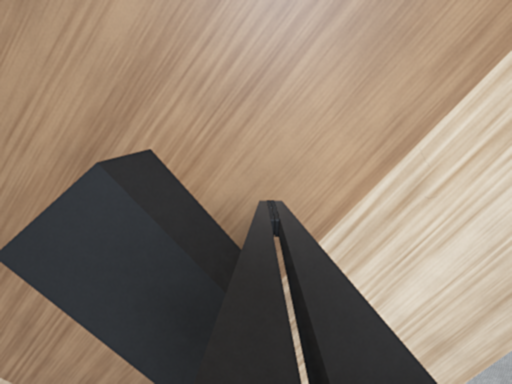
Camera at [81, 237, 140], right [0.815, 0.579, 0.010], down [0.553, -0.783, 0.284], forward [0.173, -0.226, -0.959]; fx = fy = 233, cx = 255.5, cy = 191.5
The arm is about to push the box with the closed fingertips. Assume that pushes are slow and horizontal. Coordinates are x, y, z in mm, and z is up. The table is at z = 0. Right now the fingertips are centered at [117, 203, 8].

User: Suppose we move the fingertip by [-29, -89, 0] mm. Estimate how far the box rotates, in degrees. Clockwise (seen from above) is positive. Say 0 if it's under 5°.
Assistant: 31

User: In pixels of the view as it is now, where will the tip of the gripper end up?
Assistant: [155, 286]

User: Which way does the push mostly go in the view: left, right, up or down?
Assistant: left

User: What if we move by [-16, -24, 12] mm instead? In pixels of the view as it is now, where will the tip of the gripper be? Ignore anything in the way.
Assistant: [224, 231]
